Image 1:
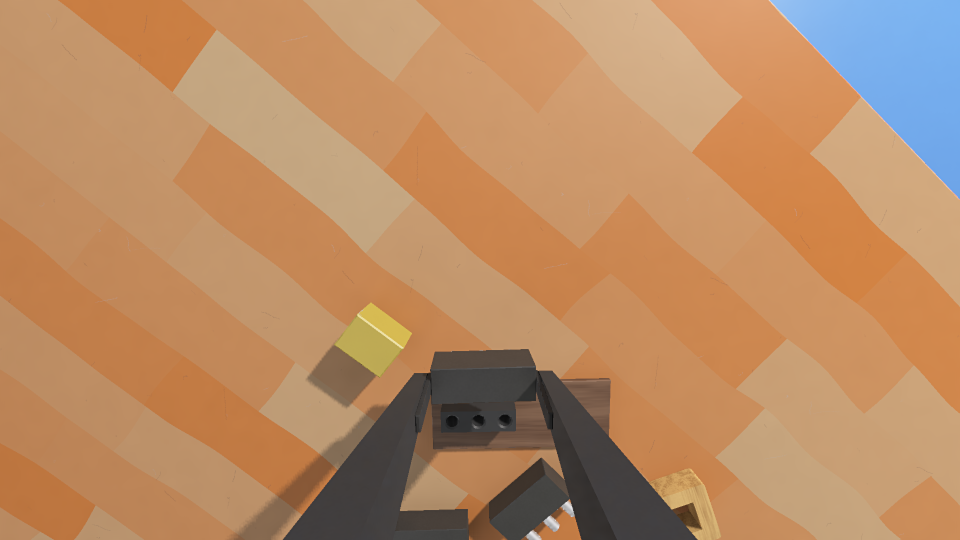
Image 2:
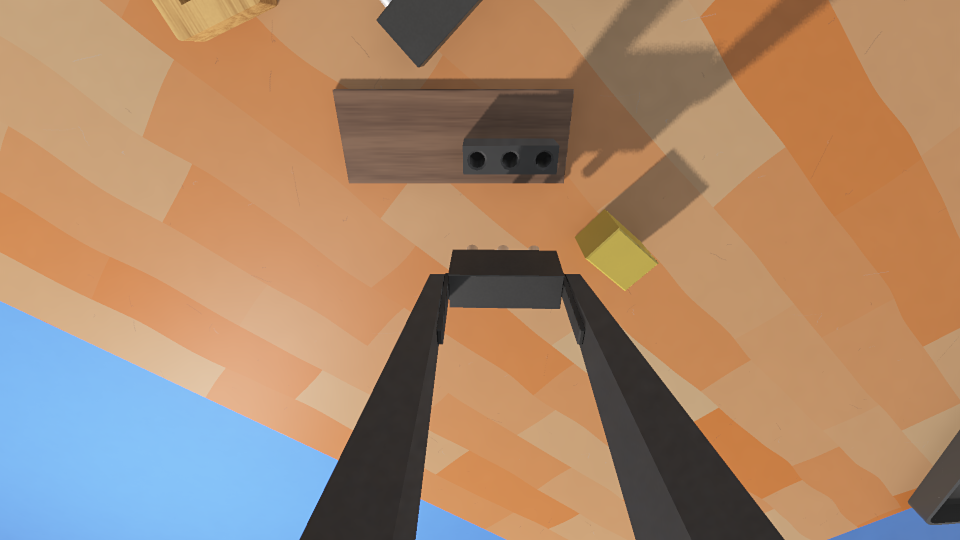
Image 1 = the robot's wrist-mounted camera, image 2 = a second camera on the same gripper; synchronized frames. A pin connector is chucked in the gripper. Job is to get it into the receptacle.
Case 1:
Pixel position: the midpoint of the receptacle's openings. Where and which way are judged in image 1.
(478, 421)
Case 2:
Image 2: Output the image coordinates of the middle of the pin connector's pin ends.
(502, 250)
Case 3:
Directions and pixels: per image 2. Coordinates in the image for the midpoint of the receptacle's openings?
(510, 160)
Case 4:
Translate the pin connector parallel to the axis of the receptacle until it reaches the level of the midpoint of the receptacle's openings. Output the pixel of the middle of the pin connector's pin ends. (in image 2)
(502, 244)
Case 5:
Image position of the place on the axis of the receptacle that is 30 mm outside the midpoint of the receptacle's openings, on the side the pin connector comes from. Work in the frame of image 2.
(517, 186)
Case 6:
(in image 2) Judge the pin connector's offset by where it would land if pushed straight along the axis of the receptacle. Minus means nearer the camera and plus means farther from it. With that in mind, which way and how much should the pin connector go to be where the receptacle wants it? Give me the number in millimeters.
-33 mm
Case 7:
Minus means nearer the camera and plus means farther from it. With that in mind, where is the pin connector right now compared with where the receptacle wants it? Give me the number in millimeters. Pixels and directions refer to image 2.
+33 mm
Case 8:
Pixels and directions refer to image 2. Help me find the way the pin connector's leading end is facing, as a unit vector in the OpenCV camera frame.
[0.02, -0.51, 0.86]
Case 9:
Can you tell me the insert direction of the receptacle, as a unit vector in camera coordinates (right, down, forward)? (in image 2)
[0.00, -0.50, 0.87]
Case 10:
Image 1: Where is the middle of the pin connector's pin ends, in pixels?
(481, 355)
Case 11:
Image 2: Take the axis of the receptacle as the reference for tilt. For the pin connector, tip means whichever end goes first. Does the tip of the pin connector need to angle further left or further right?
Further left
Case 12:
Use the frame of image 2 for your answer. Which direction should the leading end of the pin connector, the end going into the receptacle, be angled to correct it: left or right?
left
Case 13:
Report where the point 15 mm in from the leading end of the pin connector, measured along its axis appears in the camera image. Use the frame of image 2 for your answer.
(504, 269)
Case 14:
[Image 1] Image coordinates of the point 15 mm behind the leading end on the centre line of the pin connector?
(482, 369)
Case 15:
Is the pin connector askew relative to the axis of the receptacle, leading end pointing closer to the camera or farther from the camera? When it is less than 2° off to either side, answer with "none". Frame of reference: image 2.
none
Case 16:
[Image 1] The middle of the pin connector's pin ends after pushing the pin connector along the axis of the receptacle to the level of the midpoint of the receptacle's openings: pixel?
(481, 350)
